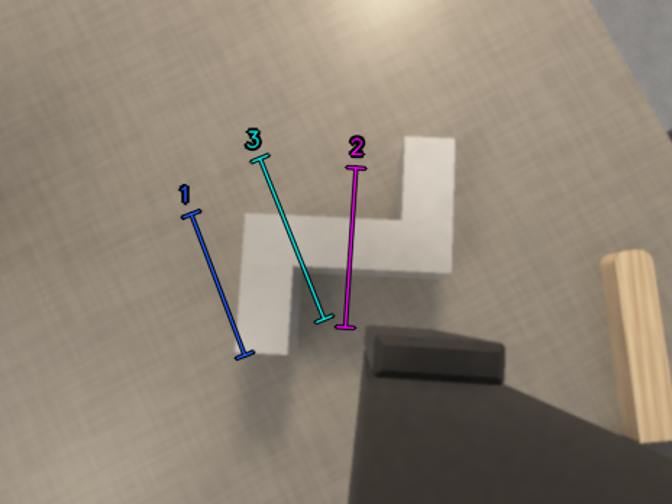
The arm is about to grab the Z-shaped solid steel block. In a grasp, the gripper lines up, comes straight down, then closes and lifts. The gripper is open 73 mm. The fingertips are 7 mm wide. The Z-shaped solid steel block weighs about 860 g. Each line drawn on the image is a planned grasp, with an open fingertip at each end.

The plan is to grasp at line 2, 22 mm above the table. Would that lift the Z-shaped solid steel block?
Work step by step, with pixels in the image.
Open fingertips: (345, 327) and (355, 167)
Way in: clear.
The fingers overlap it by 8 mm from their tips.
Width at the pads: 21 mm
Once gripped, the pads press on it head-on.
Weight: about 860 g
Center of mass: (348, 248), 1 mm horizontally from the middle of where it's gripped
The pads can hold that.
Answer: Yes.
